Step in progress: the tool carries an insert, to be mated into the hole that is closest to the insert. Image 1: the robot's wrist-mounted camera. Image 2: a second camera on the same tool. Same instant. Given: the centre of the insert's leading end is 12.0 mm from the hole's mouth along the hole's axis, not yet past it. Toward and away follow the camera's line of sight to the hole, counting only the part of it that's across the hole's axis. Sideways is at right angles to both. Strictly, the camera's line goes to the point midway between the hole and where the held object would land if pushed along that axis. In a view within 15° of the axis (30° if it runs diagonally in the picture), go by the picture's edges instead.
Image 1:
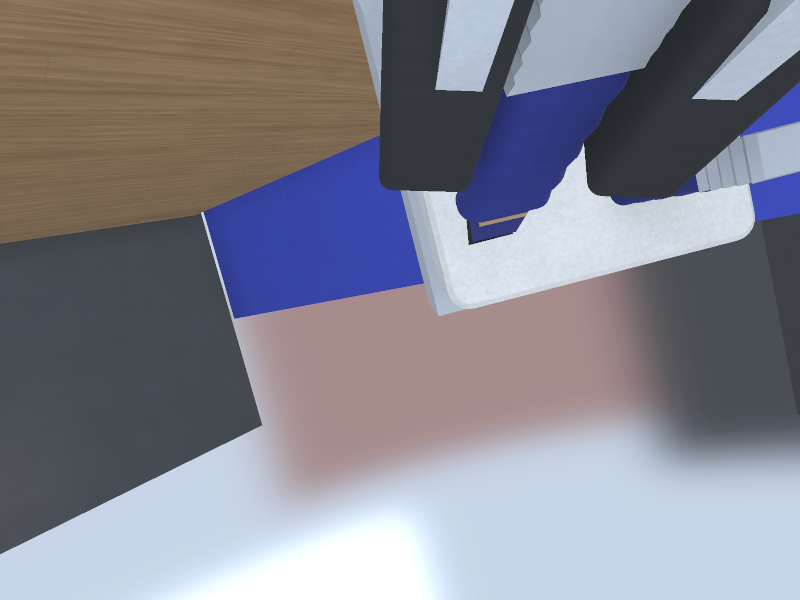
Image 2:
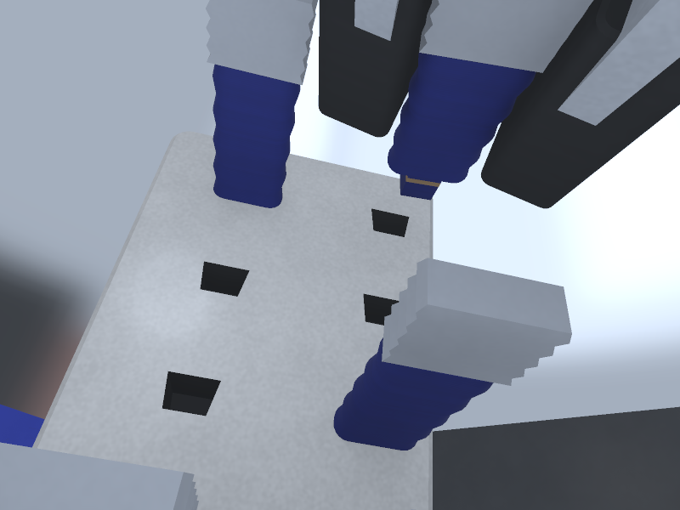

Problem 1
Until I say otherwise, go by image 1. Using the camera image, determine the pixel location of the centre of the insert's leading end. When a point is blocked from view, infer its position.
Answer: (489, 223)
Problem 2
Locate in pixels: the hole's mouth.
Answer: (487, 223)
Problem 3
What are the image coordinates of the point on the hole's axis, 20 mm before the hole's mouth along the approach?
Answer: (511, 218)
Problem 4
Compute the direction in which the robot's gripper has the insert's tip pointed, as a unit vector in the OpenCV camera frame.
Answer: [-0.04, 0.26, 0.96]
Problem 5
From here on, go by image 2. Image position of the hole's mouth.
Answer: (389, 223)
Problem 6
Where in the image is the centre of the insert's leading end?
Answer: (416, 186)
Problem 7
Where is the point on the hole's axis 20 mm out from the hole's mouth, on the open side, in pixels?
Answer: (421, 153)
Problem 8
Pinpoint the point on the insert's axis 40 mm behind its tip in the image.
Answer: (486, 42)
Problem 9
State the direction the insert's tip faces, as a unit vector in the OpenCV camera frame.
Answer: [-0.04, 0.26, 0.96]
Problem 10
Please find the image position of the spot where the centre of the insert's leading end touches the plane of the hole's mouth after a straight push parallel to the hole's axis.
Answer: (397, 225)
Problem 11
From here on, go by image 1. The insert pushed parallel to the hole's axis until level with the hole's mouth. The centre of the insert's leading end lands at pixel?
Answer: (477, 226)
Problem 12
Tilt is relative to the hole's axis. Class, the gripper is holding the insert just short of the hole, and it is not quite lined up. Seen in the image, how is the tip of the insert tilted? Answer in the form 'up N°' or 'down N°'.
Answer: down 21°
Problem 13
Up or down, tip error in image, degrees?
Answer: Down 21°
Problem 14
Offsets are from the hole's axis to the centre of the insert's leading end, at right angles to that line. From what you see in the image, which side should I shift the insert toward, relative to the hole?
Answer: The right
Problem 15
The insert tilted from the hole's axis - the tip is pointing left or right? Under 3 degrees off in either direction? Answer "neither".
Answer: neither
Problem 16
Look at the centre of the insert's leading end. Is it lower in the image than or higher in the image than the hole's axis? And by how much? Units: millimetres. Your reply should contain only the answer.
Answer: Lower, 0.4 mm
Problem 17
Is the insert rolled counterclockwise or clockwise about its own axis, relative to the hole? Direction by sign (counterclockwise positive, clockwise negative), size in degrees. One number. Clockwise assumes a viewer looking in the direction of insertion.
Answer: 0
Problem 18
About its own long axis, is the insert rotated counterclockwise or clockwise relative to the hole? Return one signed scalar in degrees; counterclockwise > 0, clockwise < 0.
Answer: 0
